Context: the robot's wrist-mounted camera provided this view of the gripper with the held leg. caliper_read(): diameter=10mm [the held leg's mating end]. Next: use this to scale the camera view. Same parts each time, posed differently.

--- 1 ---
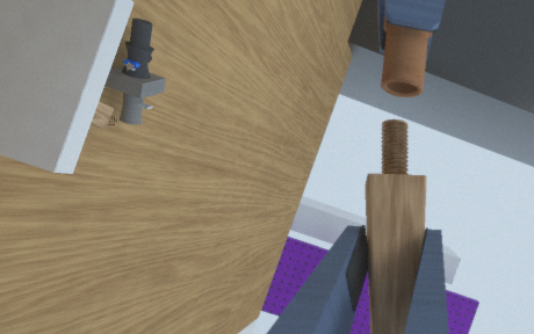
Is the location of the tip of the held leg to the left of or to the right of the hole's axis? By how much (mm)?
1.3 mm left
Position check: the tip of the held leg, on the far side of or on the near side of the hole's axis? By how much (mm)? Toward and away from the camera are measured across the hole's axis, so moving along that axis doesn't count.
3.2 mm to the far side
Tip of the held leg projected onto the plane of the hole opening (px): [398, 92]
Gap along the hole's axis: 12.2 mm

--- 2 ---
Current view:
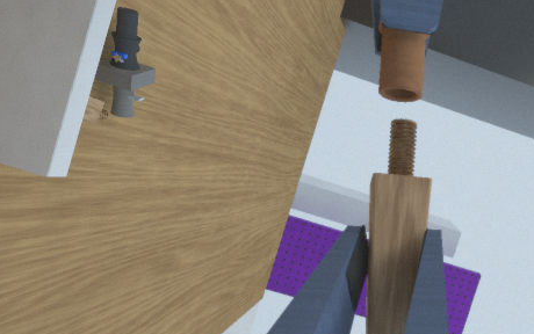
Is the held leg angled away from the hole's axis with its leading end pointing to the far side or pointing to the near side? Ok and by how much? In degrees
2° to the far side
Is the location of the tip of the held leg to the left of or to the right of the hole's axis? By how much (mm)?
2.0 mm right
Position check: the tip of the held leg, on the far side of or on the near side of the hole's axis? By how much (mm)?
7.7 mm to the far side
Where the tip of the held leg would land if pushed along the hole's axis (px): [405, 102]
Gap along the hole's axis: 7.5 mm

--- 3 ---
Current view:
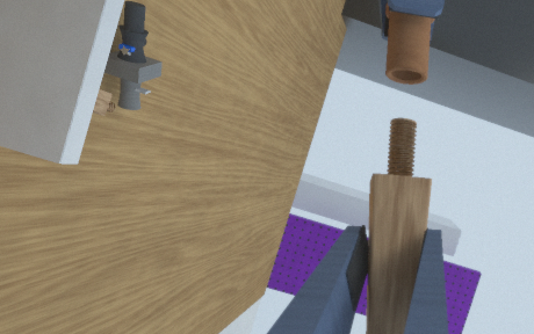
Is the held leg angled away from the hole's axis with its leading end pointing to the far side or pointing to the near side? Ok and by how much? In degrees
0°
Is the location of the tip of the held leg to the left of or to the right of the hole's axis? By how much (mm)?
0.0 mm
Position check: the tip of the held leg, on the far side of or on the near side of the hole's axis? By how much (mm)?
0.0 mm
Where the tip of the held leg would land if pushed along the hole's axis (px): [406, 76]
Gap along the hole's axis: 17.0 mm

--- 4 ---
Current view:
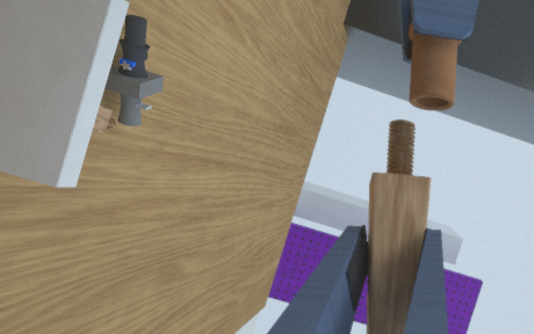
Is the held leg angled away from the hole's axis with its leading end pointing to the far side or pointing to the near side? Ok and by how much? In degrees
3° to the far side
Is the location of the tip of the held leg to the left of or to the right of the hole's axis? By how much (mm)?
9.9 mm left
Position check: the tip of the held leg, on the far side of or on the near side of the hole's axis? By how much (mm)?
16.9 mm to the far side
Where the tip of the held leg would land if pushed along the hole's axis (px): [402, 117]
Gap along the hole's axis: 2.7 mm

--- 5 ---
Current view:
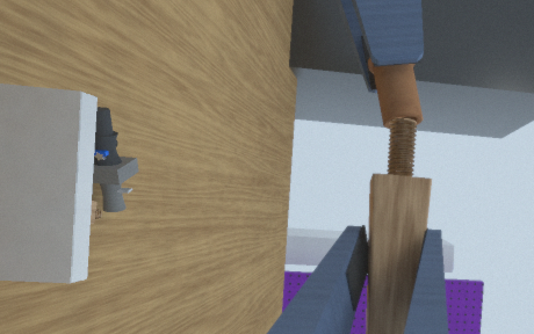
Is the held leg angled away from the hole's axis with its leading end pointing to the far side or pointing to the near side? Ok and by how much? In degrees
2° to the near side
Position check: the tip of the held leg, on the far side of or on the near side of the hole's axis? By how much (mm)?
10.1 mm to the near side
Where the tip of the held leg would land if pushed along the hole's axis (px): [402, 113]
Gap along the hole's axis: 3.1 mm

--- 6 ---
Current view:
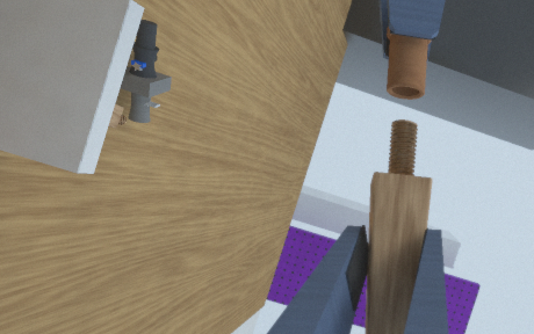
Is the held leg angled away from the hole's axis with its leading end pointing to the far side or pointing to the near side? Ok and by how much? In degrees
2° to the far side
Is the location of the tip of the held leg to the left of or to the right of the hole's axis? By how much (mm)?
0.5 mm right
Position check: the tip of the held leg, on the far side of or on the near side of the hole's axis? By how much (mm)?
15.1 mm to the near side
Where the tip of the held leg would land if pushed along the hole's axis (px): [407, 77]
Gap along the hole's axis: 18.0 mm

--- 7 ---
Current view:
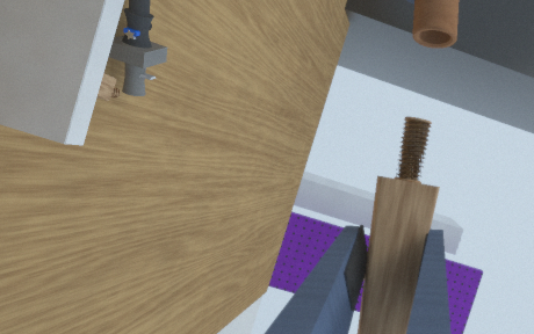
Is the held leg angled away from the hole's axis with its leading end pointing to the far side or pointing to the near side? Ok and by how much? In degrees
10° to the near side
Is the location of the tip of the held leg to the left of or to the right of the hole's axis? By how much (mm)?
4.0 mm left
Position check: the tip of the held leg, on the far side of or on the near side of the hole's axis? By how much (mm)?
4.5 mm to the far side
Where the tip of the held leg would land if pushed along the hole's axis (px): [423, 43]
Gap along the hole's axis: 27.9 mm

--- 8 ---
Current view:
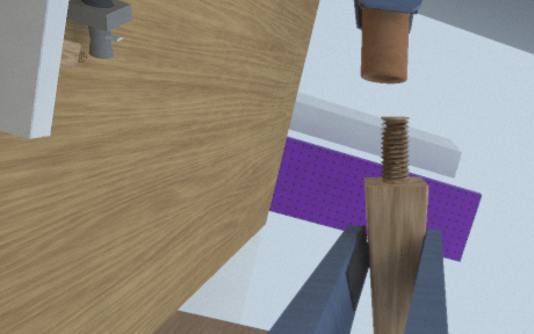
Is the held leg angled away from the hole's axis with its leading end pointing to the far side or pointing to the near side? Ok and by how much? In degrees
10° to the near side
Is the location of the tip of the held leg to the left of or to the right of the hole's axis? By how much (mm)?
4.1 mm right
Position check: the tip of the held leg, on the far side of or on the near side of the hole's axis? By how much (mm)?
1.4 mm to the near side
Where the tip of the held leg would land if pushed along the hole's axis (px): [396, 79]
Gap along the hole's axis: 12.5 mm
